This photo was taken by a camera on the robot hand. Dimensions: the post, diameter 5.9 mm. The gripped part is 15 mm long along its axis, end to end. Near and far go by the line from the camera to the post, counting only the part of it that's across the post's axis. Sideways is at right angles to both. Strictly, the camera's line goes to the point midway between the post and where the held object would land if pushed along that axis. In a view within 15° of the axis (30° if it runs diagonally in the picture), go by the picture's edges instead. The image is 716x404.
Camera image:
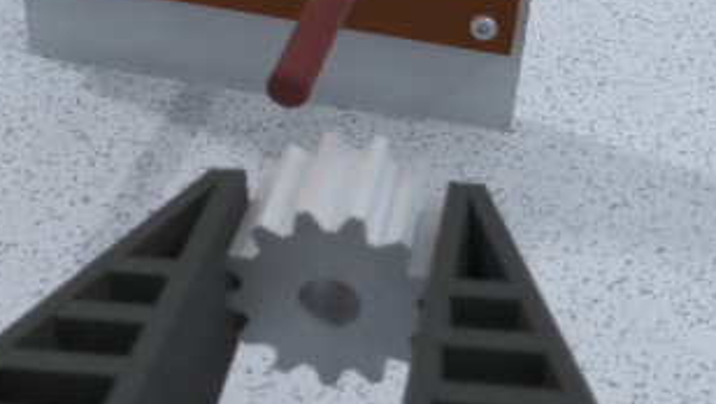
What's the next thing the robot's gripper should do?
Swing the gripped part's back end 4° away from the camera, pivoting on its leading end. Shift the gripped part 14 mm left and 7 mm away from the camera. Then slide it straight on.
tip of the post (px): (286, 92)
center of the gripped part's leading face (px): (355, 218)
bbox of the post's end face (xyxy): [269, 78, 302, 106]
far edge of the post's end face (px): (281, 105)
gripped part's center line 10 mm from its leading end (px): (338, 271)
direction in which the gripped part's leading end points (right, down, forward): [0.12, -0.53, 0.84]
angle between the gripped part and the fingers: 2°
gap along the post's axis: 27 mm
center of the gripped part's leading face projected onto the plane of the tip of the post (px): (399, 91)
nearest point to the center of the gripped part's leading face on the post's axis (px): (226, 217)
